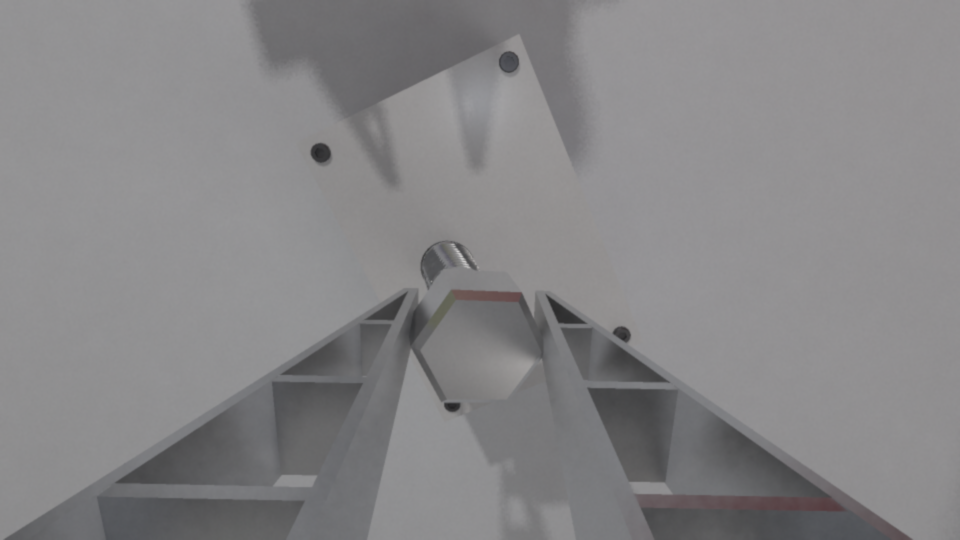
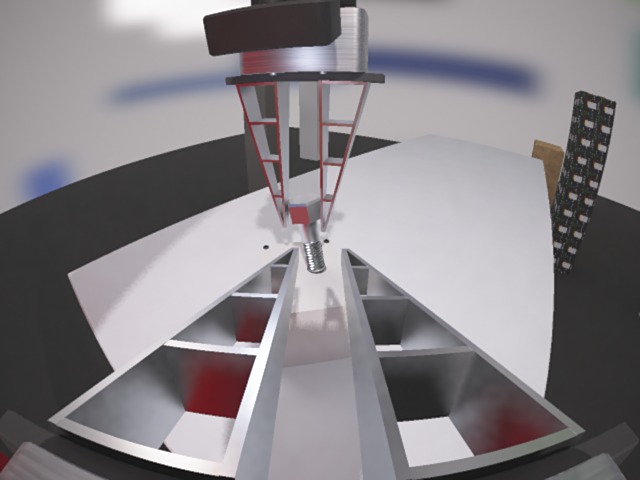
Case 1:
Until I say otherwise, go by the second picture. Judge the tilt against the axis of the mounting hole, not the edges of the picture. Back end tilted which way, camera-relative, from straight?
Away from the camera.

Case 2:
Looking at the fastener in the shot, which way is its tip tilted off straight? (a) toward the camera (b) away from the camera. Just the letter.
a

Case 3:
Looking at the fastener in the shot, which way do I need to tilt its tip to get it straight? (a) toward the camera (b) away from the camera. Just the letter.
b

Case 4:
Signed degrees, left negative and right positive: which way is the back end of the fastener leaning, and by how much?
-9°

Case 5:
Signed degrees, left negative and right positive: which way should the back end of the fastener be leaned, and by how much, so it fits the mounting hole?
+9°

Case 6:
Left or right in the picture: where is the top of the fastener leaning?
Left

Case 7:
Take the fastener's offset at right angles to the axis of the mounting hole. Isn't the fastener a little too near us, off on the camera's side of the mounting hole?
Yes

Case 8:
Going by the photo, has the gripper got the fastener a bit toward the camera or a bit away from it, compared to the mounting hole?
A bit toward the camera, 0.9 mm.

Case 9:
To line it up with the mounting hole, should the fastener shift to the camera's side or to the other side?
the other side
